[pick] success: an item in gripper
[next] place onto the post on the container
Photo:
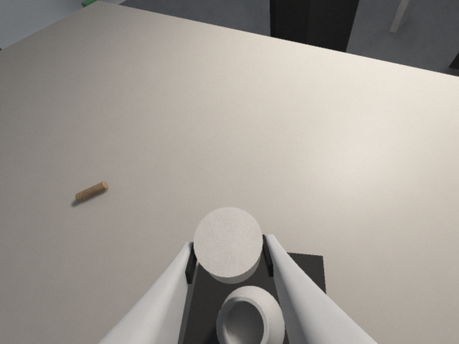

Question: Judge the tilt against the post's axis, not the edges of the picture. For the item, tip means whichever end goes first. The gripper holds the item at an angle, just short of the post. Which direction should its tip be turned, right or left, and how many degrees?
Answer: Right, 6 degrees
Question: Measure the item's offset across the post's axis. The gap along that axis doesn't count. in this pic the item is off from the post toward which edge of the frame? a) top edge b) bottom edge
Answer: a
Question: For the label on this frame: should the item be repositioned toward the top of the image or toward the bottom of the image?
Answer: Bottom
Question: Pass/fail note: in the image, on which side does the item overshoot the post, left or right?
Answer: Left
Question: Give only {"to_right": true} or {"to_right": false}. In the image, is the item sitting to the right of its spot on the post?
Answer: {"to_right": false}
